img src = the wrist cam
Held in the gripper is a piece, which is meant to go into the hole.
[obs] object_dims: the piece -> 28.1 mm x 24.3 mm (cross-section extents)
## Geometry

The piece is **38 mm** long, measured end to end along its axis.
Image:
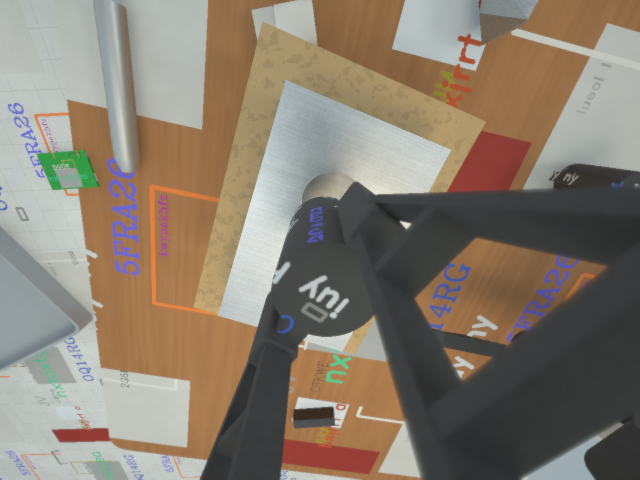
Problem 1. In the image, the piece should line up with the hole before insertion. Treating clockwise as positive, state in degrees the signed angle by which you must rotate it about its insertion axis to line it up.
-15°
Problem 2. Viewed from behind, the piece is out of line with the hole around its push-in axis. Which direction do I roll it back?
Counterclockwise
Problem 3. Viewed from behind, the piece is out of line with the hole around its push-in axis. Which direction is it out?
Clockwise
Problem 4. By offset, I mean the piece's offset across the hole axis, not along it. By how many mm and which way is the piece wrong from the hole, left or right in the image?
4.2 mm left
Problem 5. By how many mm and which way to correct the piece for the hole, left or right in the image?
4.2 mm right
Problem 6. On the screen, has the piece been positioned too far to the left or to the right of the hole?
It has been positioned too far to the left.
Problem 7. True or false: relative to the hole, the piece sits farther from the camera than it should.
True
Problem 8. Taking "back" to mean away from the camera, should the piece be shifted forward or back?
forward
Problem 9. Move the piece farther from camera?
No
